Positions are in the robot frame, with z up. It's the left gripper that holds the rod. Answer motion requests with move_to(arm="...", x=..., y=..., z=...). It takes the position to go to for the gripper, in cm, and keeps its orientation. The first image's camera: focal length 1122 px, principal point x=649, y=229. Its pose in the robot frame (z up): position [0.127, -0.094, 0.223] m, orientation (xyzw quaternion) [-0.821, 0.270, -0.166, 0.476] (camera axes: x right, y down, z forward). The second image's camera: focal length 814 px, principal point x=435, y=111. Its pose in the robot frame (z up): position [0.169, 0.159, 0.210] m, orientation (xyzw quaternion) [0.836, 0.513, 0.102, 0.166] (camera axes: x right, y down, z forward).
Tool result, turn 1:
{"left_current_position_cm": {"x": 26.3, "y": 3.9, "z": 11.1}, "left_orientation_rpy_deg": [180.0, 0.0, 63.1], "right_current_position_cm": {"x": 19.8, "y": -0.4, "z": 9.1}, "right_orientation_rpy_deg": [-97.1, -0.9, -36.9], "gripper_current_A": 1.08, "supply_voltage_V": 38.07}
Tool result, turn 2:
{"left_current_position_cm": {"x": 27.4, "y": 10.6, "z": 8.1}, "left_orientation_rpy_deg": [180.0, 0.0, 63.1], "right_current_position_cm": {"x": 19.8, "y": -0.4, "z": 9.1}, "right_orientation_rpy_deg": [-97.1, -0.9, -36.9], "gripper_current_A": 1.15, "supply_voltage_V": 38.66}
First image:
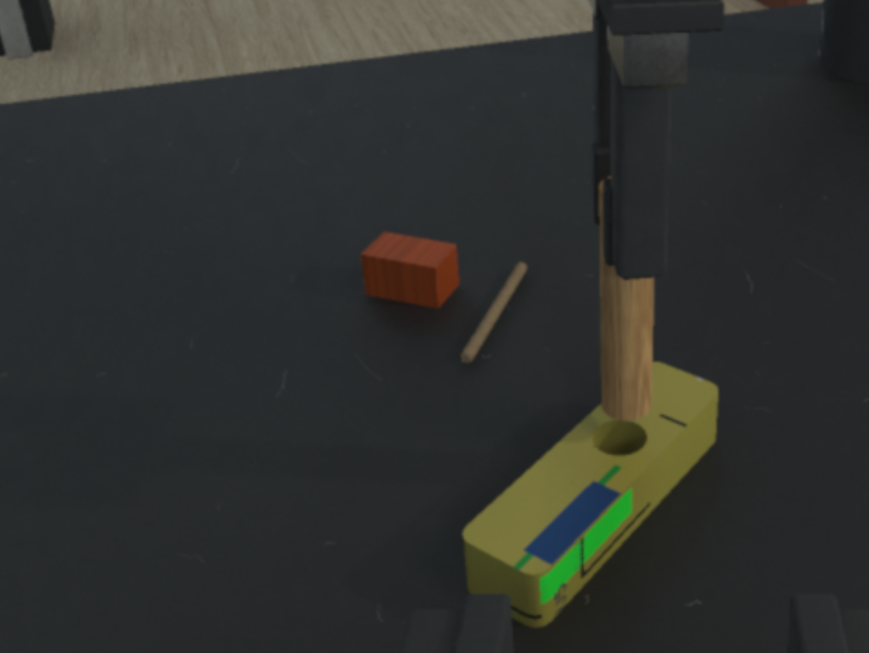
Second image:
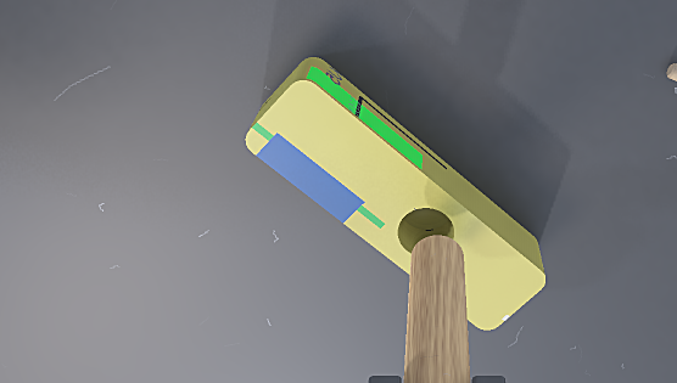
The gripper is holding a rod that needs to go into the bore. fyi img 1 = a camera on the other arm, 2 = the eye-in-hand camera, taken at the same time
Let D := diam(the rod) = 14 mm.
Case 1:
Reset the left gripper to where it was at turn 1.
move_to(arm="left", x=26.3, y=3.9, z=11.1)
